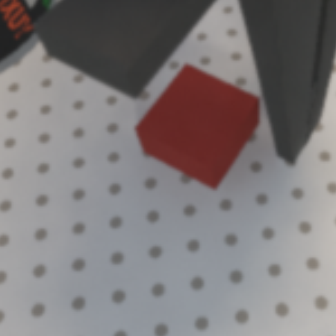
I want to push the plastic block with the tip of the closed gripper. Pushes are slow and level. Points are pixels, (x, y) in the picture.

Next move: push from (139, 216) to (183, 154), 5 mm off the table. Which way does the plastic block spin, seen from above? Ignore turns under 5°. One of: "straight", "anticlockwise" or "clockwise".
straight
